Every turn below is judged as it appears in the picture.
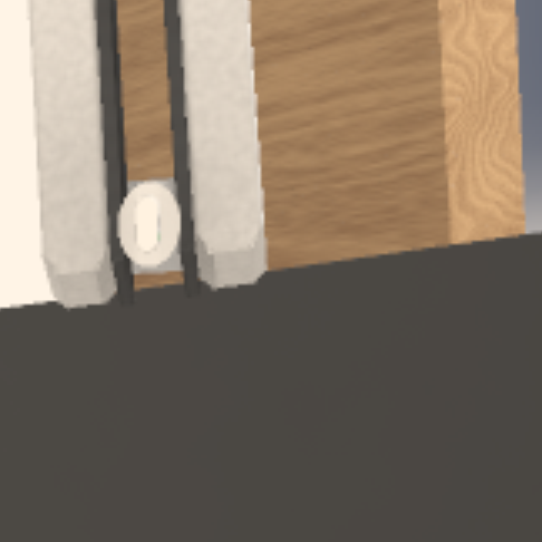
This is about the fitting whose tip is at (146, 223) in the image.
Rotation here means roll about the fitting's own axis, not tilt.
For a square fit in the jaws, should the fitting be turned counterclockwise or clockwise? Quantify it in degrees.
Counterclockwise, 4 degrees
